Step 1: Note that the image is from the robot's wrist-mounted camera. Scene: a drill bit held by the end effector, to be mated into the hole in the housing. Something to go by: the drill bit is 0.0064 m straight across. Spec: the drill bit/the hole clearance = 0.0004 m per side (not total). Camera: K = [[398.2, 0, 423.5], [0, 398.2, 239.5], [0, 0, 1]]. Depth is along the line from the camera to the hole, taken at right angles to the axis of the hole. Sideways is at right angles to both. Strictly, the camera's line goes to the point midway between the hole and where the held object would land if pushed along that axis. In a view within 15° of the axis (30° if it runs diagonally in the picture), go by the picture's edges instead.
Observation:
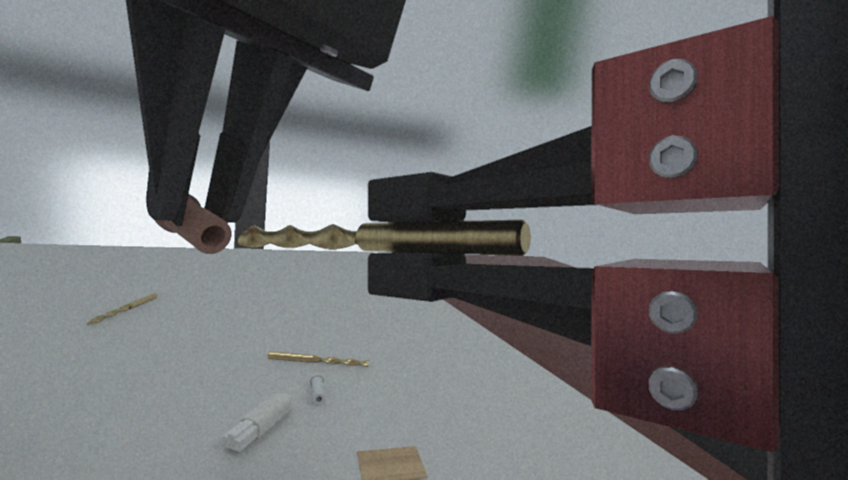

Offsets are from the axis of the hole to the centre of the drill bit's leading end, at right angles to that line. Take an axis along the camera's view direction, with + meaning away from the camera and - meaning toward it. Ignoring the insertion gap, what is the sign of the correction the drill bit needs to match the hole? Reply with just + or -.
-
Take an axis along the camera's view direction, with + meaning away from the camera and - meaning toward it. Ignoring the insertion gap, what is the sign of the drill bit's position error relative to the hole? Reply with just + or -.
+
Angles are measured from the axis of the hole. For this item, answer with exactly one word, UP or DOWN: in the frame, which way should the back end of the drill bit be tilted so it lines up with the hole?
DOWN
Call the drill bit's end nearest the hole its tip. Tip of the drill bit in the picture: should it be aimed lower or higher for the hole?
higher
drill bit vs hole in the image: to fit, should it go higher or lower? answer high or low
low
